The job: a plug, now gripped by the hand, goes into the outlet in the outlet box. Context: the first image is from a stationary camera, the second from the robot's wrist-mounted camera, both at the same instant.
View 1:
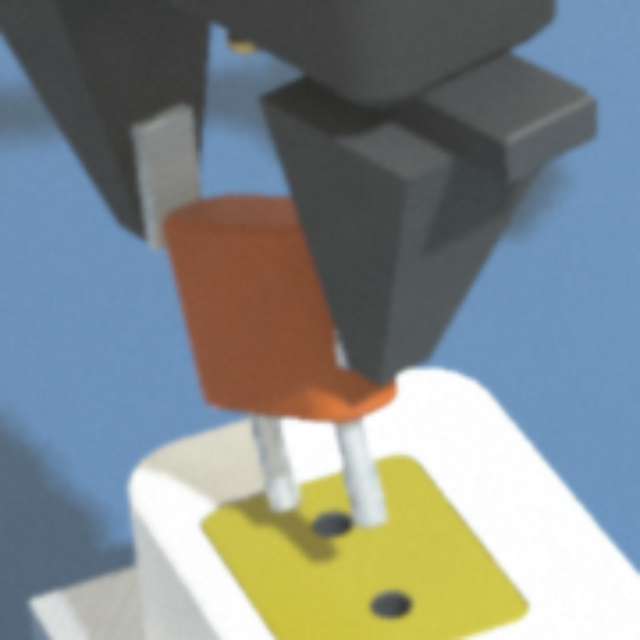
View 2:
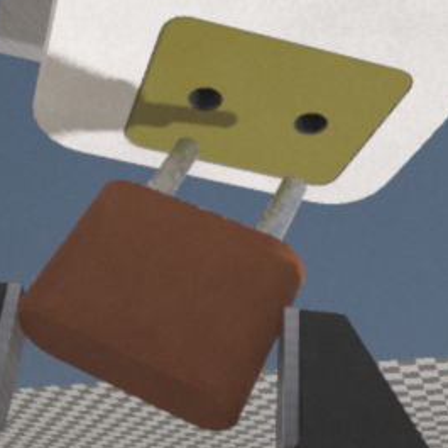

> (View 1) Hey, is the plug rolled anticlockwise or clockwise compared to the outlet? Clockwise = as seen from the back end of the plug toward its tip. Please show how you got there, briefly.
Across its tip, its midline runs from (316, 521) to (340, 510)
Matched to the outlet, that would run from (314, 520) to (342, 510)
So it's rolled about 16° anticlockwise
Final answer: Anticlockwise
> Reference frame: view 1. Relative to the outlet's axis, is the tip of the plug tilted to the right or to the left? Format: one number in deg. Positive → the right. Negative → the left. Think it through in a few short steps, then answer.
Tip at (328, 515)
30 mm back along its center line: (278, 302)
If it were straight, that would be at (316, 334)
The difference has a component of 37.3 px to the left
At about 7.79 px/mm, that's 37.3 / 7.79 = 4.8 mm
Its back end leans asin(4.8 / 30) = 9° that way, so its tip points to the right
Final answer: 9
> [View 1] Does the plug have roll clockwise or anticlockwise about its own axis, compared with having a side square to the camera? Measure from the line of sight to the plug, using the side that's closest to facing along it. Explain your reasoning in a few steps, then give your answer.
Across its tip, its midline runs from (316, 521) to (340, 510)
Square to the camera, that would run from (313, 519) to (343, 512)
So it's rolled about 33° anticlockwise
Final answer: Anticlockwise
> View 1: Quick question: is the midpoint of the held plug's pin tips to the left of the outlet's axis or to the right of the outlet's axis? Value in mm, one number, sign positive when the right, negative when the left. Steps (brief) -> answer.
Tip at (328, 515), outlet at (361, 564)
Gap along the axis ≈ 8.8 mm
Pushed straight in, it lands at (331, 565)
Its miss has a component of 30.3 px to the left
Scale that way ≈ 7.44 px/mm
Offset = 30.3 / 7.44 = 4.1 mm
Final answer: -4.1
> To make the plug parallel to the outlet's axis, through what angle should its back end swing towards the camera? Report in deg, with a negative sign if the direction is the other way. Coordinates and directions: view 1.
22
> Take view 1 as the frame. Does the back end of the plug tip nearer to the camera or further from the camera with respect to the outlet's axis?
Further
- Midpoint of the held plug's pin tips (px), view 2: (241, 163)
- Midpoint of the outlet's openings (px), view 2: (258, 111)
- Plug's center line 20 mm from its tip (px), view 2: (190, 250)
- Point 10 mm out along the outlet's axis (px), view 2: (258, 158)
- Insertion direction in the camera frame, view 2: [0.08, -0.83, 0.54]
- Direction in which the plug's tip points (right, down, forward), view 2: [0.46, -0.69, 0.56]
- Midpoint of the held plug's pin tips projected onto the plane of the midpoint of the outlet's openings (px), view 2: (242, 123)
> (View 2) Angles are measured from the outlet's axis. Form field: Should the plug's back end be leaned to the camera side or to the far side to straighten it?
The back end should be leaned 8° to the far side.
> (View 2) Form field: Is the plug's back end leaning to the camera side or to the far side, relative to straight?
The back end leans 8° to the camera side.
